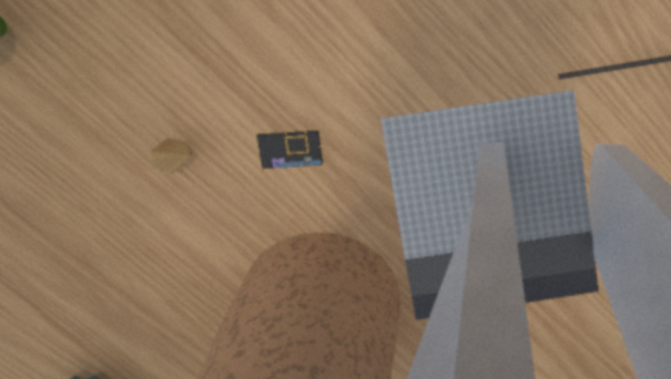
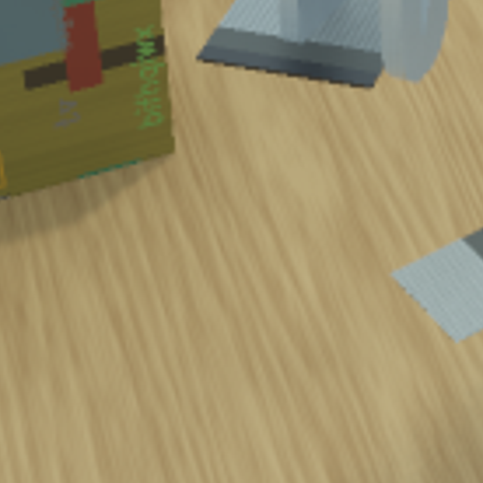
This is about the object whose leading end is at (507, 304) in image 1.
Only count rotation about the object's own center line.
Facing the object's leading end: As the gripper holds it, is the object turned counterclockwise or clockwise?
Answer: clockwise
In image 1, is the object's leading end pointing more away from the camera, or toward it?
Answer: away
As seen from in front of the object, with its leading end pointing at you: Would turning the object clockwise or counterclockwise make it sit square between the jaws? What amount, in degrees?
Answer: 2 degrees counterclockwise
